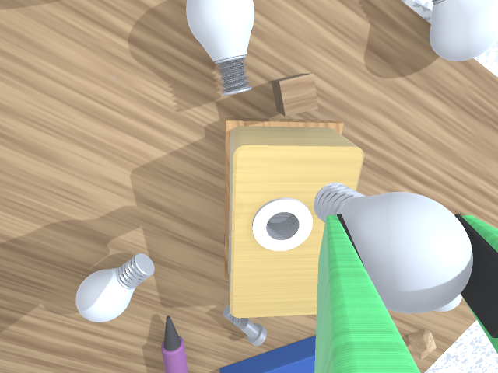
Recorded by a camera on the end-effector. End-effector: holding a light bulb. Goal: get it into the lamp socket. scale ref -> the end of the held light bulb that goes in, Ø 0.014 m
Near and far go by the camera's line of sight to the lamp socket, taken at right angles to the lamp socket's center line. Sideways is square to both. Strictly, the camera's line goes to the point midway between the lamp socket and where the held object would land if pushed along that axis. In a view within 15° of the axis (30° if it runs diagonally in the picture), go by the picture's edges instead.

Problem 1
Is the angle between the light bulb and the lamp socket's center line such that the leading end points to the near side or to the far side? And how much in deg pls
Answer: far side, 0.8°

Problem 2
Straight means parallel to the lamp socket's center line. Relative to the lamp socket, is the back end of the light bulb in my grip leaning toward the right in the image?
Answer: Yes

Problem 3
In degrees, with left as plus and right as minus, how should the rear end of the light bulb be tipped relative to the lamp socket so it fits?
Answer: +11.2°

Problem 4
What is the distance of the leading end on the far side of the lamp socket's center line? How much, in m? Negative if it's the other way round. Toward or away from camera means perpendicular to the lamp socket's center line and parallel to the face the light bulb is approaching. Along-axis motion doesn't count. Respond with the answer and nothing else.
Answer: -0.0165

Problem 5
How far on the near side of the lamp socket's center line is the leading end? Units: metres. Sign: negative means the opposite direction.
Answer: 0.0165

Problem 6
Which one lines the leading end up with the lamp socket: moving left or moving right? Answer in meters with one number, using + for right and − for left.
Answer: -0.0203

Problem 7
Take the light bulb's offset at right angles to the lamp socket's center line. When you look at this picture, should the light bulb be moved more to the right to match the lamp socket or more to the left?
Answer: left
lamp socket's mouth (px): (282, 226)
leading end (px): (331, 201)
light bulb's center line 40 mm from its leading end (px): (433, 274)
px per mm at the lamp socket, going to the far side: 1.9
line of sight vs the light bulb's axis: 38.0°
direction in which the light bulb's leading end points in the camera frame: [-0.26, -0.32, 0.91]
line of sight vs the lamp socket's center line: 35.4°
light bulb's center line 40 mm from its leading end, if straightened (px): (399, 294)
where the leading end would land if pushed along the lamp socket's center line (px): (311, 174)
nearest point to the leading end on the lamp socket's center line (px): (295, 260)
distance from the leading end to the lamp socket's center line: 0.0262 m
